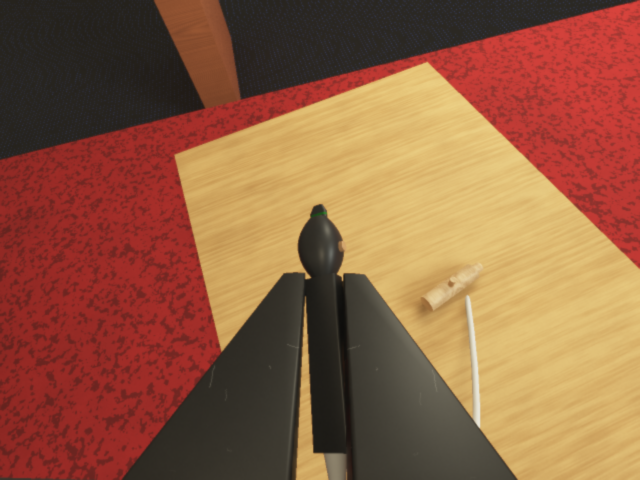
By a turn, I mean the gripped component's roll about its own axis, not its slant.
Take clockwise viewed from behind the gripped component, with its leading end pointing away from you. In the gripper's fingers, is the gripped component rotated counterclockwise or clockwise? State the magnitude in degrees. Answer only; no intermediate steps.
Counterclockwise, 29 degrees
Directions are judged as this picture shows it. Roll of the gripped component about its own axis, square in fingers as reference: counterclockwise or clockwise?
Counterclockwise
